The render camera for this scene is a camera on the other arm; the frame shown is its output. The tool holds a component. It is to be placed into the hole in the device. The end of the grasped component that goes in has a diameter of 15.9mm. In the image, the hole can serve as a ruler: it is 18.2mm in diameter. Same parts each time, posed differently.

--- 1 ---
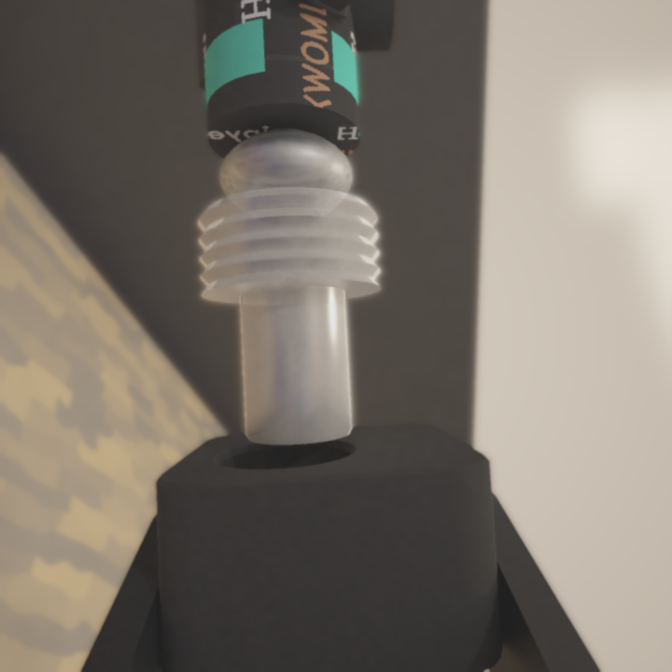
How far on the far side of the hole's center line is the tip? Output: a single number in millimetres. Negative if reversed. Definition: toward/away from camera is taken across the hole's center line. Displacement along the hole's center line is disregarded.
4.0
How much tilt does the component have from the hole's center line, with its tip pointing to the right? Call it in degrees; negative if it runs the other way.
0
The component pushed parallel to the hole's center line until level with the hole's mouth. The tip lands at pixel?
(300, 445)
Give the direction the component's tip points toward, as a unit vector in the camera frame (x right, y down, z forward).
[0.05, 1.00, -0.04]

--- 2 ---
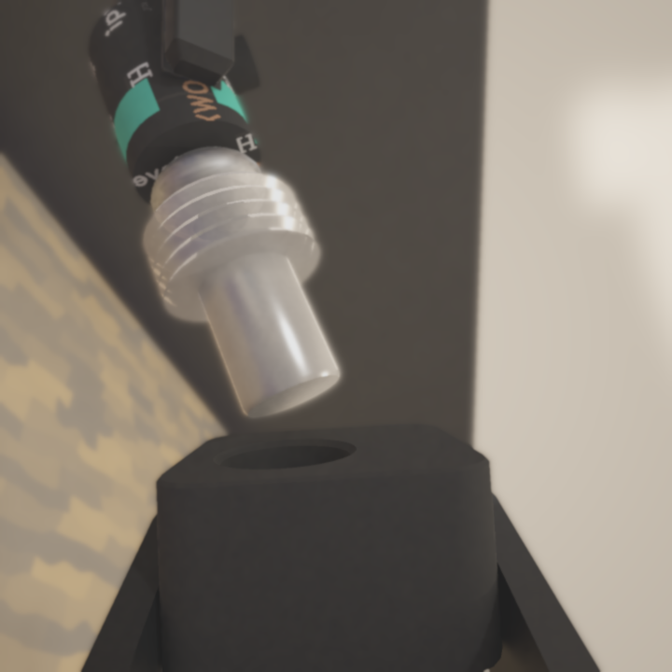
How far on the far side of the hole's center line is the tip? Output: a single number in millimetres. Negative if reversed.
5.4
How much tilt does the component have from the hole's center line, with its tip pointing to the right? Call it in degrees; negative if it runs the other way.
19
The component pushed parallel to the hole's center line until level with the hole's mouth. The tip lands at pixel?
(296, 444)
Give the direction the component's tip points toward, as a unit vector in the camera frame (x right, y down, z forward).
[0.40, 0.87, -0.28]

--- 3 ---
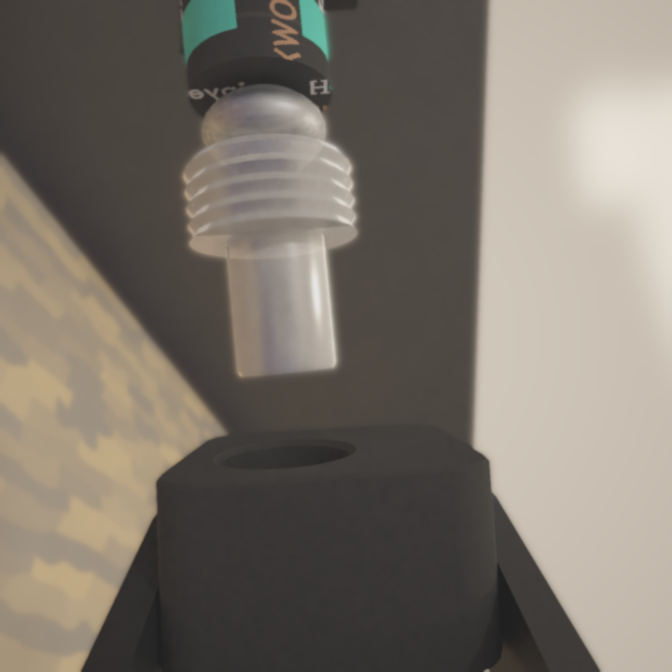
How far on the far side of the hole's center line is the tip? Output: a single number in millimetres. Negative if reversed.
9.1
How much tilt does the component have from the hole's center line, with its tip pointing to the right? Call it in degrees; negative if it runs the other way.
3
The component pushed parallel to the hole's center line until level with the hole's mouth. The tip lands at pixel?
(291, 440)
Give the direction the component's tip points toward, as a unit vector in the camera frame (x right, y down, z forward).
[0.10, 0.99, -0.03]

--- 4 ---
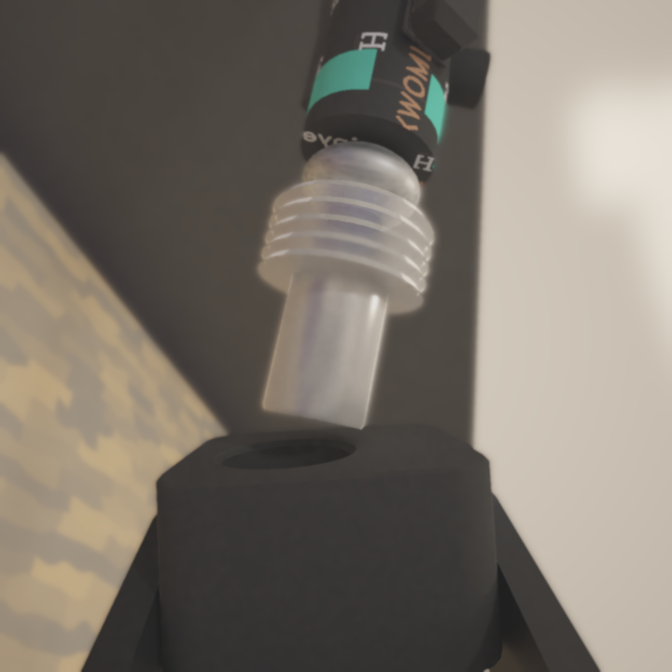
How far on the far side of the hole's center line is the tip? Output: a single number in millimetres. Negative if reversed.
4.9
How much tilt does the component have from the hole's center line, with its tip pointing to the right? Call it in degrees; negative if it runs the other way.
-15
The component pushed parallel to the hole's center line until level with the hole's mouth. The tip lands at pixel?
(313, 443)
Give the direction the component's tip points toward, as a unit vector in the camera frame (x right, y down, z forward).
[-0.20, 0.96, -0.20]

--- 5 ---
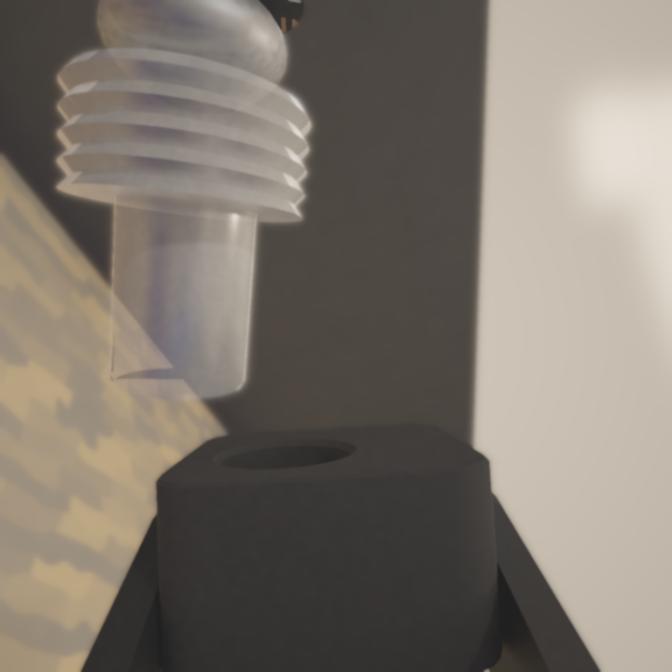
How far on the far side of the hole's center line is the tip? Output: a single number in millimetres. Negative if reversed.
-5.8
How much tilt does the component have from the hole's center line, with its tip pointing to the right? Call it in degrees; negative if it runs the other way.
-6
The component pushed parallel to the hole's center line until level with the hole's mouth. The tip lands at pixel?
(183, 471)
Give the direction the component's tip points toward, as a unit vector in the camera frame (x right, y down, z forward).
[-0.10, 0.99, 0.14]

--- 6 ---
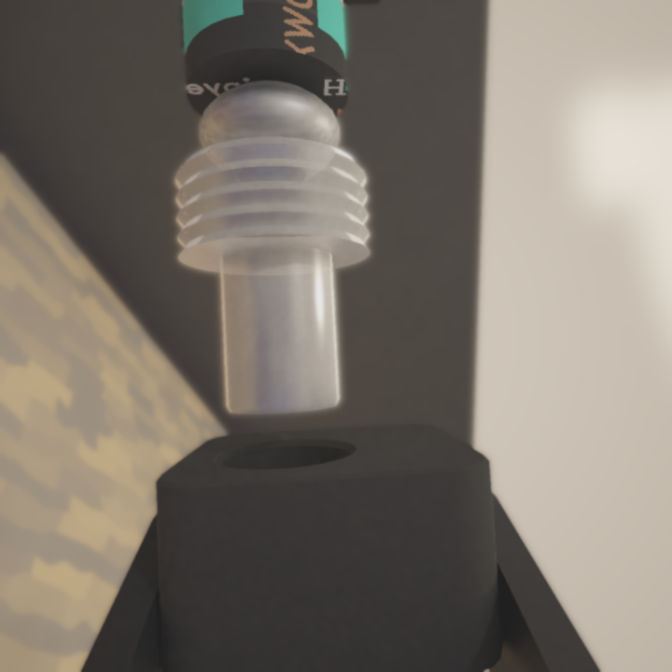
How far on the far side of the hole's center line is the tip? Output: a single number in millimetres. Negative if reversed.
0.0
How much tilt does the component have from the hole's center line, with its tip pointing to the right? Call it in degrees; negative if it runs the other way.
0
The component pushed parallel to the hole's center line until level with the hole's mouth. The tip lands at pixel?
(286, 452)
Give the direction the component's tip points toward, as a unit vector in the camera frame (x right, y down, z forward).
[0.05, 1.00, -0.04]

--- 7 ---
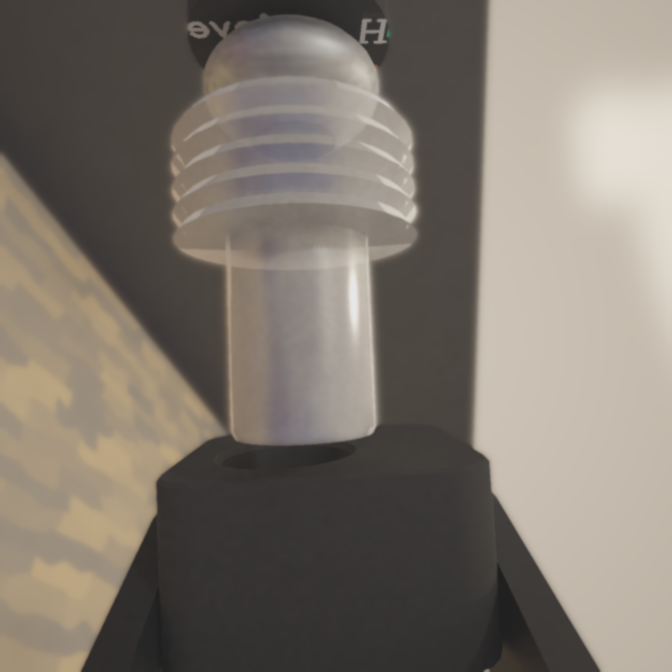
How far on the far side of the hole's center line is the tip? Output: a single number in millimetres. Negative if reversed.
-14.9
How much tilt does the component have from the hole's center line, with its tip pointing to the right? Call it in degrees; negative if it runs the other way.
-1
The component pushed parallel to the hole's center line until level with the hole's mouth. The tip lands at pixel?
(306, 477)
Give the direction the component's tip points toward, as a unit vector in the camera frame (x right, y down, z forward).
[0.04, 1.00, -0.07]

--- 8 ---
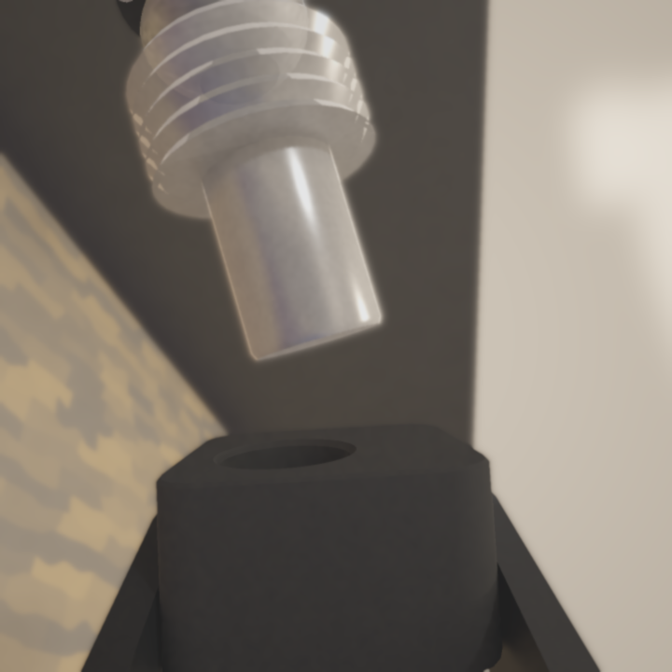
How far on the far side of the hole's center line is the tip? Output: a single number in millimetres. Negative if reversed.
-12.0
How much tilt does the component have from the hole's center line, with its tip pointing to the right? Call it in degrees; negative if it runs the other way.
14
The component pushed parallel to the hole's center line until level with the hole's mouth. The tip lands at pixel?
(325, 469)
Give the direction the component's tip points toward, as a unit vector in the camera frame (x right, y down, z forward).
[0.29, 0.96, -0.05]
